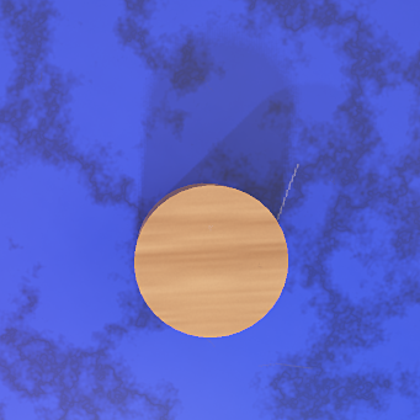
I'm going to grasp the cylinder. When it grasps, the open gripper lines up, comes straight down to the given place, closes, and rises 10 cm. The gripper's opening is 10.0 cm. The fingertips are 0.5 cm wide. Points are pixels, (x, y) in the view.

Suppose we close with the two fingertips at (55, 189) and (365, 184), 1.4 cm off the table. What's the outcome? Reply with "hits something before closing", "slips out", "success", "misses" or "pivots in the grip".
slips out
